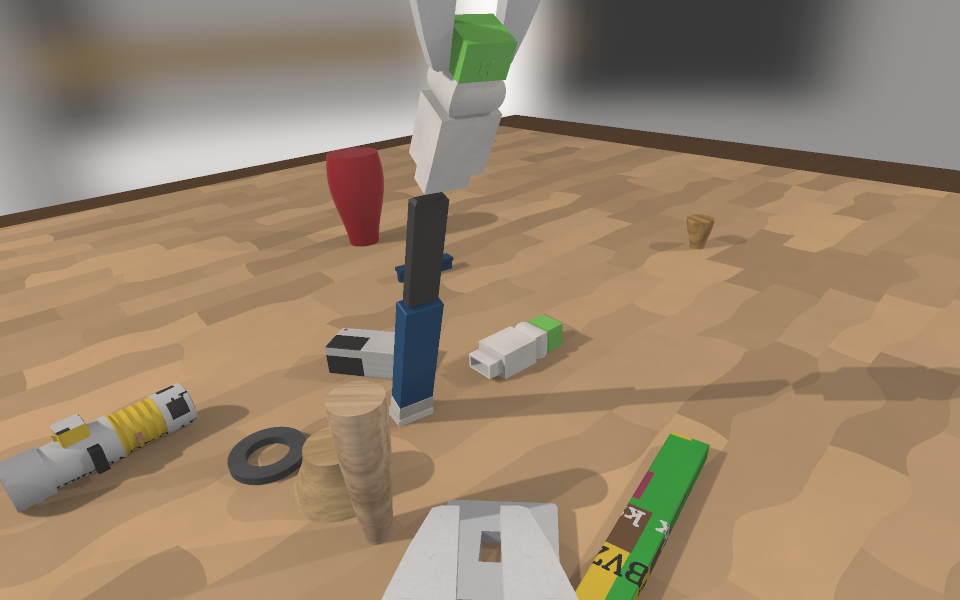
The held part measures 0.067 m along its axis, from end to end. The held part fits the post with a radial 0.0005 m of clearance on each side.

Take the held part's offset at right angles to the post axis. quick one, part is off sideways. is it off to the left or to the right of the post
to the right
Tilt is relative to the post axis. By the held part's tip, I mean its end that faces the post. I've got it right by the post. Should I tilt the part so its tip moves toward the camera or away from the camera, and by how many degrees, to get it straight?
Tip toward the camera, 10°
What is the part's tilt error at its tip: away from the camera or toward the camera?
The tip is off by 10° away from the camera.
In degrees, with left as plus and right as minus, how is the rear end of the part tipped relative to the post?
-7°
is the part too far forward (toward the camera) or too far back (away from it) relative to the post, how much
too far back, 2 mm
